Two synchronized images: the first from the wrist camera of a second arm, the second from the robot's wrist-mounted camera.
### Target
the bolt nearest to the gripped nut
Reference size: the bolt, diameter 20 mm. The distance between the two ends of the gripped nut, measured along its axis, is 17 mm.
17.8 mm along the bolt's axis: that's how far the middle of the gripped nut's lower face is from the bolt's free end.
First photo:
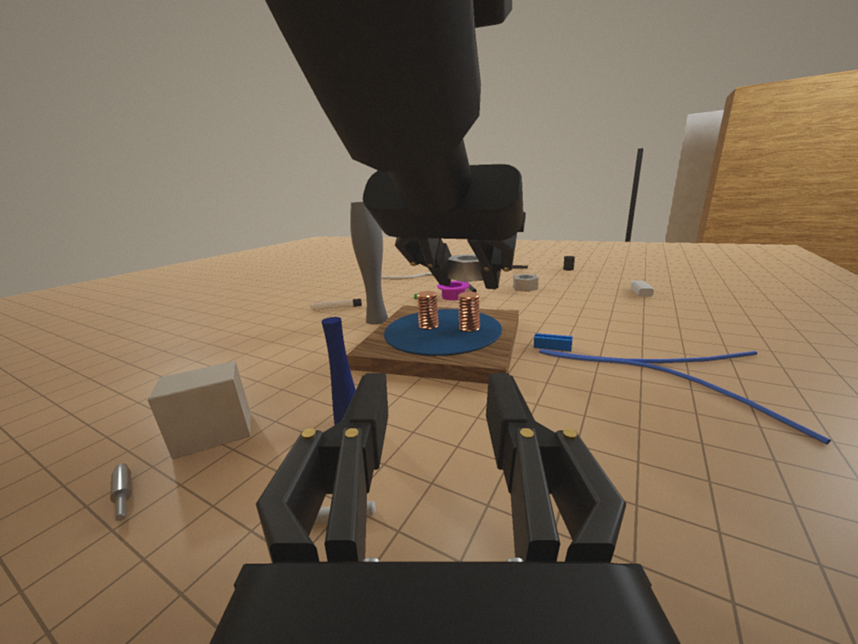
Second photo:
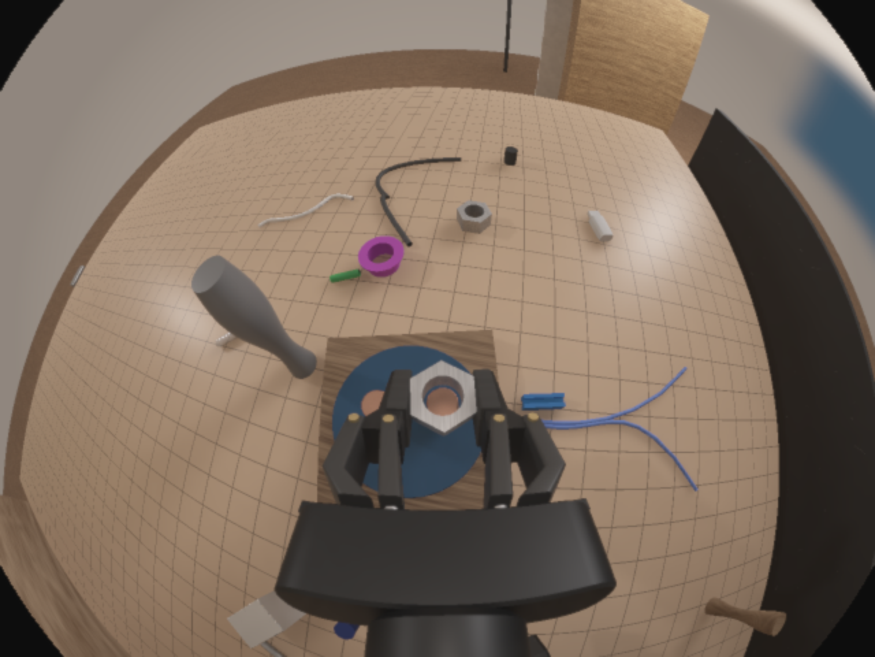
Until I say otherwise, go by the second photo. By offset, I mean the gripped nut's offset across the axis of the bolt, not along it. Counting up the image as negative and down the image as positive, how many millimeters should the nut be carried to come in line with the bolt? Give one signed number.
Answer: -4.3 mm

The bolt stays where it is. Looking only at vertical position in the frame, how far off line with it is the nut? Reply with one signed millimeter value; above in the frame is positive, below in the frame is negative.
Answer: -4.3 mm

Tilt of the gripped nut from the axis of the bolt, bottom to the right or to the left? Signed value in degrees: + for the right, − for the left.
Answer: -2

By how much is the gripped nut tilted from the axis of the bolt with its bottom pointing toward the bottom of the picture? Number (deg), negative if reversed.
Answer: 0

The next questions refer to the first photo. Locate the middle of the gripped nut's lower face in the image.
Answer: x=467, y=276

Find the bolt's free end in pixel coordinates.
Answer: x=468, y=294

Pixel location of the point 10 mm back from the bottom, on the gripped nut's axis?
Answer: x=467, y=265

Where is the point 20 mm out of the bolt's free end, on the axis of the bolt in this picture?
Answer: x=468, y=273

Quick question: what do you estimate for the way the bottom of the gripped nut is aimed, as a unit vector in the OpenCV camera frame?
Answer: [0.02, 0.93, 0.38]

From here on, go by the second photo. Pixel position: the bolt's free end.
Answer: x=442, y=402

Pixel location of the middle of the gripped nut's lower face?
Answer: x=442, y=403

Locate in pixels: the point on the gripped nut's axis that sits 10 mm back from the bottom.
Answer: x=442, y=398

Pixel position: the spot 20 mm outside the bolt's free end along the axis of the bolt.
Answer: x=441, y=394

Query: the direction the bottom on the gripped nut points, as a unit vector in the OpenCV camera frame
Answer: [0.00, 0.45, 0.89]

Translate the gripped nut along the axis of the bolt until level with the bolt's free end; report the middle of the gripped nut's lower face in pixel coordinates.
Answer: x=443, y=409

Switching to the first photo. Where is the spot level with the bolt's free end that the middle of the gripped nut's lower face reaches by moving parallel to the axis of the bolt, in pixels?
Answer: x=468, y=296

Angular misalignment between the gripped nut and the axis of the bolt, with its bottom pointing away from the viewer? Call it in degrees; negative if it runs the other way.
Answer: 1
